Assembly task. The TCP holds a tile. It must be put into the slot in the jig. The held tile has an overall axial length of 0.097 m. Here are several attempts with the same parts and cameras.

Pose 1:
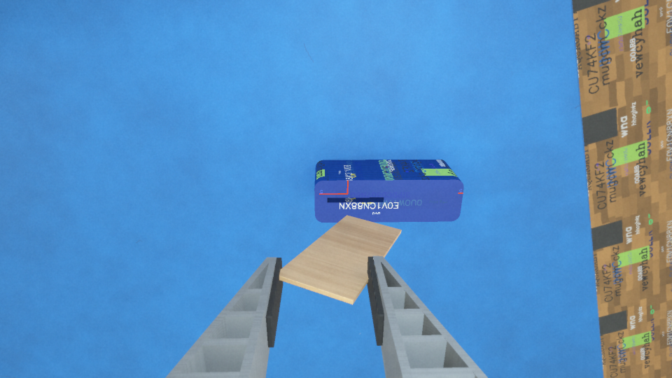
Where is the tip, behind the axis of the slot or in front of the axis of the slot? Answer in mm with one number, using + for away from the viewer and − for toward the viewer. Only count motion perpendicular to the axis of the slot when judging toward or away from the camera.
+10.4

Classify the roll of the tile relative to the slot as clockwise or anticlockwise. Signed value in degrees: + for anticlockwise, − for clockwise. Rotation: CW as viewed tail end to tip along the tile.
-7
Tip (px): (373, 223)
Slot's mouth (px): (355, 200)
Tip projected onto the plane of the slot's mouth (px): (370, 211)
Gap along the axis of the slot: 17.9 mm

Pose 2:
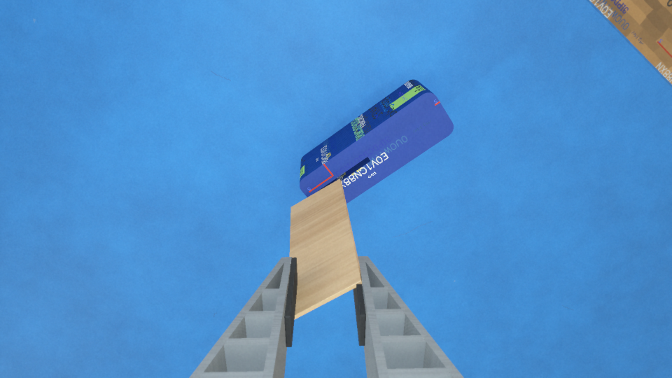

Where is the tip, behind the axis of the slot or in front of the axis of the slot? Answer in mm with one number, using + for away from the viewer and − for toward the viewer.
+9.9

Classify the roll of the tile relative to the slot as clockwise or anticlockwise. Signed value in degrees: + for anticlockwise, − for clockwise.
-5
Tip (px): (315, 194)
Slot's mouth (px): (344, 176)
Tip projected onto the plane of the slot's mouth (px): (315, 193)
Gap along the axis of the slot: 1.1 mm

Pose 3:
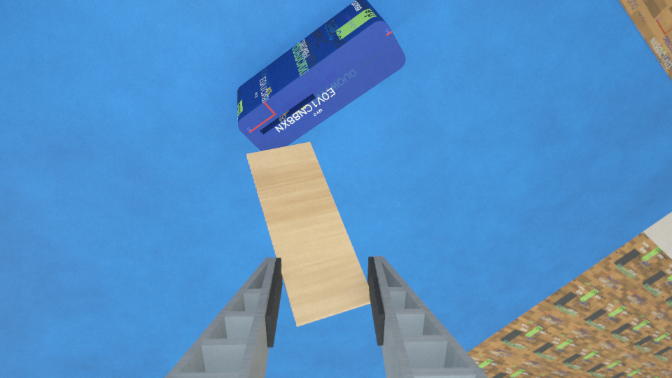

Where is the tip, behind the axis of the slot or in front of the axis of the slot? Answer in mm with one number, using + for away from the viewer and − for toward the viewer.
+12.6

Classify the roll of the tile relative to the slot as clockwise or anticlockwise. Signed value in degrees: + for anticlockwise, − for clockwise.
-35
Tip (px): (278, 148)
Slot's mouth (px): (287, 114)
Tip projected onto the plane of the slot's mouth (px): (276, 135)
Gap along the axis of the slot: 13.8 mm

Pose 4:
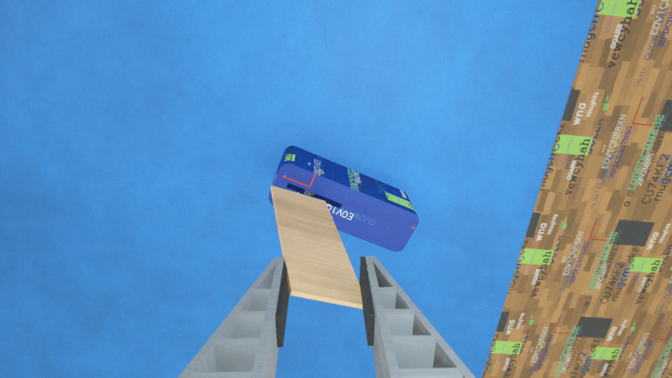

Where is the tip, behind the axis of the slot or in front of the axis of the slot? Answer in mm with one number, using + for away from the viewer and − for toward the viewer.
-3.0

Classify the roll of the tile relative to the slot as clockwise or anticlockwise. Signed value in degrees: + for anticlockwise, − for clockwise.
+1
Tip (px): (298, 194)
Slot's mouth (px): (314, 195)
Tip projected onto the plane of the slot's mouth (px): (299, 190)
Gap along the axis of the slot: 7.0 mm

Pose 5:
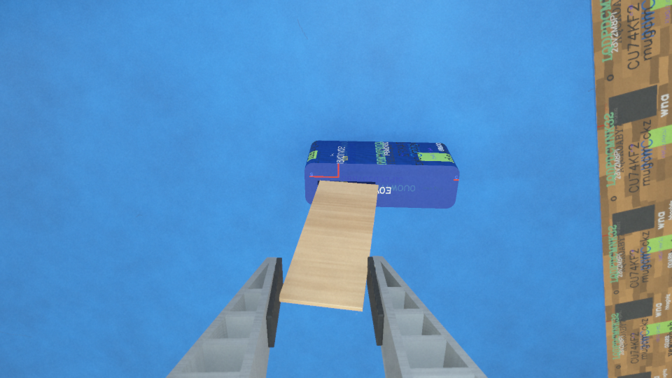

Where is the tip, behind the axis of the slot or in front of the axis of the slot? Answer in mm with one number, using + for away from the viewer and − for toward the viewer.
-5.7

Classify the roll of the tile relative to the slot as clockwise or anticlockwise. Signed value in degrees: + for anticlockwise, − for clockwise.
0
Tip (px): (348, 183)
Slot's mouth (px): (346, 183)
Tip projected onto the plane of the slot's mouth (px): (349, 175)
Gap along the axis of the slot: 11.7 mm
